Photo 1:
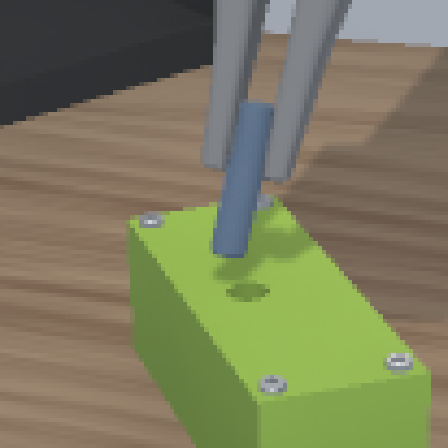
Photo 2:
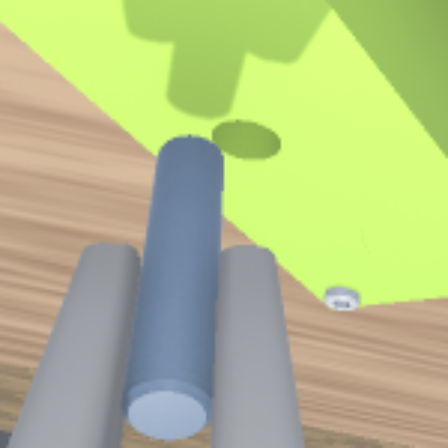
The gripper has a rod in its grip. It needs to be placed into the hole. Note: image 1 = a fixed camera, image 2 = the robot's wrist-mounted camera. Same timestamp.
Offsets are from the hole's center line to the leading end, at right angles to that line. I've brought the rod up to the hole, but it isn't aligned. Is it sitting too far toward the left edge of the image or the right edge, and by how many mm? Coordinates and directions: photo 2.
The left edge, 7.4 mm

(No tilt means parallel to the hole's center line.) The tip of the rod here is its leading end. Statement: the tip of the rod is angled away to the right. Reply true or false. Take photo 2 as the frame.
false

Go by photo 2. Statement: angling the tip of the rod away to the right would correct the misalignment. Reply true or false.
true

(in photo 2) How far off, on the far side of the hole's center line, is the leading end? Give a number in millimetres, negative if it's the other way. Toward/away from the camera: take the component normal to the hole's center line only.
-4.3

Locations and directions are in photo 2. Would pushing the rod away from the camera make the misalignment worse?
No

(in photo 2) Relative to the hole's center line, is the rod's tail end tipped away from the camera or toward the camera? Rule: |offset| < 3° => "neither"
Toward

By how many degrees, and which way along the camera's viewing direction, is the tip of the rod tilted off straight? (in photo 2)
20° away from the camera

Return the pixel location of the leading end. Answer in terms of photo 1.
[227, 255]

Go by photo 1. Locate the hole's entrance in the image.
[247, 291]

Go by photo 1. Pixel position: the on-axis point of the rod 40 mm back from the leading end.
[258, 108]

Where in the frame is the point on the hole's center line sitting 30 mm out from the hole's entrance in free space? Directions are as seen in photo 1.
[245, 189]

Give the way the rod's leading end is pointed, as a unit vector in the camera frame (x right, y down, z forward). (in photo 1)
[-0.14, 0.96, 0.26]

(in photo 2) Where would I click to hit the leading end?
[190, 158]

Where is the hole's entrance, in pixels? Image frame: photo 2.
[246, 140]

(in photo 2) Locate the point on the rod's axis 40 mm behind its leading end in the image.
[168, 403]

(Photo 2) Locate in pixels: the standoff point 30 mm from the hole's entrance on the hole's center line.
[210, 331]

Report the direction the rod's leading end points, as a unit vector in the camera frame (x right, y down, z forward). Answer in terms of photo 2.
[0.01, -0.54, 0.84]

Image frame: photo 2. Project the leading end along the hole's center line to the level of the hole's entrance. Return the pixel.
[200, 115]

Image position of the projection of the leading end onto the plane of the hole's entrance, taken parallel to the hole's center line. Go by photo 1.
[227, 280]
